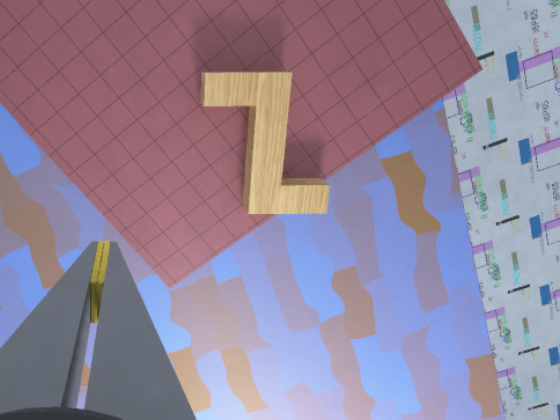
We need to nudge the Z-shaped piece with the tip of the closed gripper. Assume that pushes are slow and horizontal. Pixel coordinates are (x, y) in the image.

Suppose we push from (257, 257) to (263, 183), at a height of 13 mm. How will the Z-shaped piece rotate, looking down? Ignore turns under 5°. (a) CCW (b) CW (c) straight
c
